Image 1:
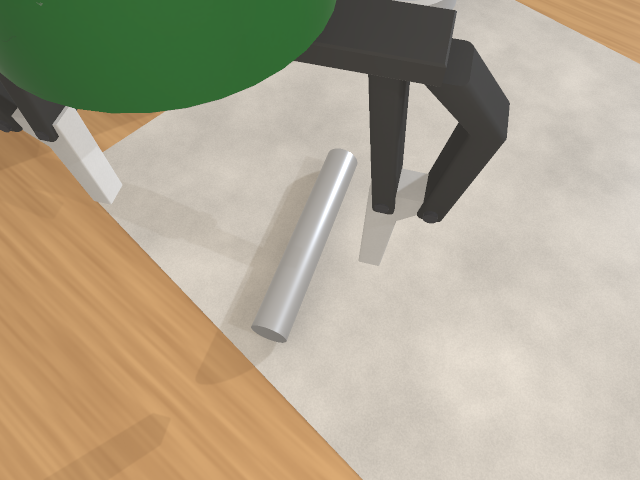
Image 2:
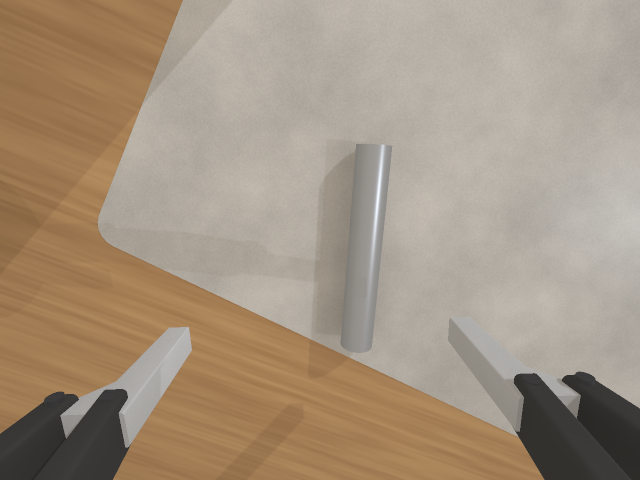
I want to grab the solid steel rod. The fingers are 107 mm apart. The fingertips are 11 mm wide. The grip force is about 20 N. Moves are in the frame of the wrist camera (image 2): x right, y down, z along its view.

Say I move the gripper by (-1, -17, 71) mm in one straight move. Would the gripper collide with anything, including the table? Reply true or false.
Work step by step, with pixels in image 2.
Path of the gripper's tip: (320, 334) to (318, 275)
Height above the table: 52 mm to -22 mm
After 52 mm, a finger hits the table at (413, 276).
Answer: true
